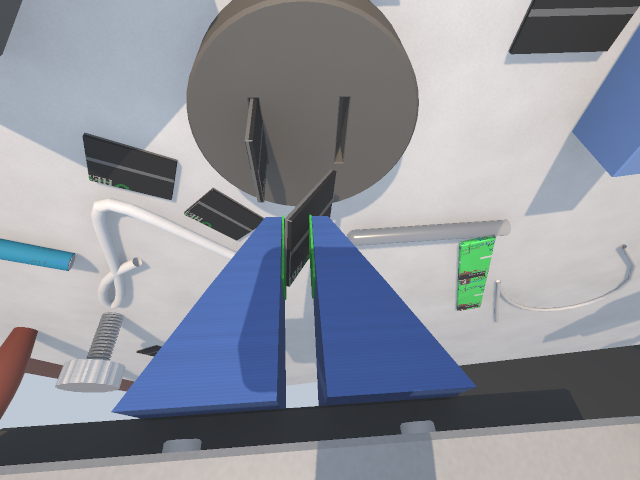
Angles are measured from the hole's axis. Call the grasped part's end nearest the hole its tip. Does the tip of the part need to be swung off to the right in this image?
No.
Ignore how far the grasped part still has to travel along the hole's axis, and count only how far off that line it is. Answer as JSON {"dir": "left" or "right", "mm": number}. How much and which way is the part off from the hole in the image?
{"dir": "left", "mm": 7}
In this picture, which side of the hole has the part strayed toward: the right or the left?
It has strayed toward the left.
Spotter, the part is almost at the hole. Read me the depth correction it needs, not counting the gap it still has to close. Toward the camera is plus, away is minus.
+15 mm
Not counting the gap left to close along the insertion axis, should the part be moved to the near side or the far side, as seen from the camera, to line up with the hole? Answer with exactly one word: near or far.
near
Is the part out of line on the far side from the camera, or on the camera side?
On the far side from the camera, 15 mm.
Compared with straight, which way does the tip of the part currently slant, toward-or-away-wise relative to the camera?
Away from the camera
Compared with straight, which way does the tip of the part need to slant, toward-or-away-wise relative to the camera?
Toward the camera
